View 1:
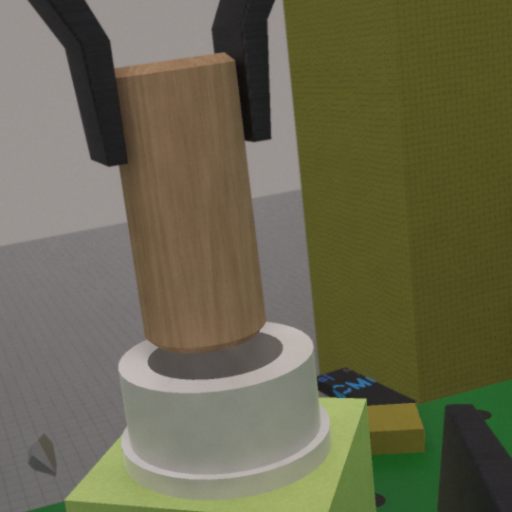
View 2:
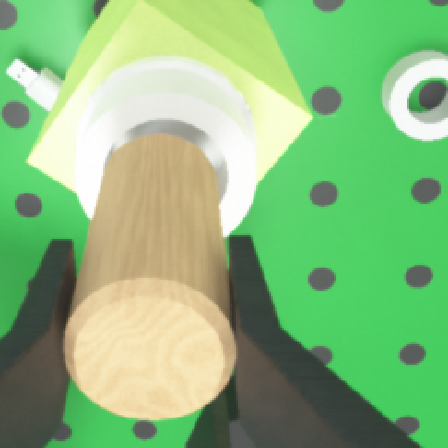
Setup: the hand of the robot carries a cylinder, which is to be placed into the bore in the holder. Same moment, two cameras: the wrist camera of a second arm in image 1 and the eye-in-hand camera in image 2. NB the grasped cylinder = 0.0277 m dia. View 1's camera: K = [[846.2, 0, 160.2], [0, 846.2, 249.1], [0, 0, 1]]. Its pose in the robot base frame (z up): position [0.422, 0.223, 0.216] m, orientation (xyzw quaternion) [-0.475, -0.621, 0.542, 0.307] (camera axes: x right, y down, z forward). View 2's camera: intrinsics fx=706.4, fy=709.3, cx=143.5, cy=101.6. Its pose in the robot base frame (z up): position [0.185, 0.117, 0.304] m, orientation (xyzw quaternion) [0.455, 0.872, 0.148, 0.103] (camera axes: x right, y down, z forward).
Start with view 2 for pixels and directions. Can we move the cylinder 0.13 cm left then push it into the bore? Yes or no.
No. That move goes the wrong way. Shift the cylinder 0.13 cm right. Then push it straight in.
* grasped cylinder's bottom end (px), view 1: [206, 334]
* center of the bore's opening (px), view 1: [214, 353]
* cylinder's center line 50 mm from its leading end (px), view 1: [176, 113]
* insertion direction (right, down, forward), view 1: [0.13, 0.97, 0.22]
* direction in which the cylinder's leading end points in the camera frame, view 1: [0.14, 0.97, 0.21]
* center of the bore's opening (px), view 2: [165, 177]
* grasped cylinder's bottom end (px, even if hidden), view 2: [159, 184]
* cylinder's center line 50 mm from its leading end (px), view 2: [151, 315]
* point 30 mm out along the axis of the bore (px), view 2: [162, 244]
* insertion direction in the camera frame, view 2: [0.04, -0.35, 0.93]
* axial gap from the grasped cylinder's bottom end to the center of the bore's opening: 0.45 cm
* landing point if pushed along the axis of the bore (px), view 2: [159, 175]
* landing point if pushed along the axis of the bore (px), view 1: [208, 353]
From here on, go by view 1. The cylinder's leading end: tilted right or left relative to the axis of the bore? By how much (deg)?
right, 0.4°
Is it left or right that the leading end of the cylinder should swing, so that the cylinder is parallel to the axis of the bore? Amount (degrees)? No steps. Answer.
left, 0.4°
